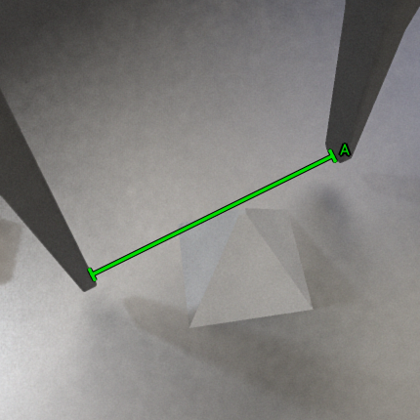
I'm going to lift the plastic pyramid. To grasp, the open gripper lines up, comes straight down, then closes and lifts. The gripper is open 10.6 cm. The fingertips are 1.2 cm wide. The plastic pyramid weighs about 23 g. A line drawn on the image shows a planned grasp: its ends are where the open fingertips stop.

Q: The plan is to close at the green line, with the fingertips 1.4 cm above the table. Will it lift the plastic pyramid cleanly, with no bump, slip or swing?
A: No.
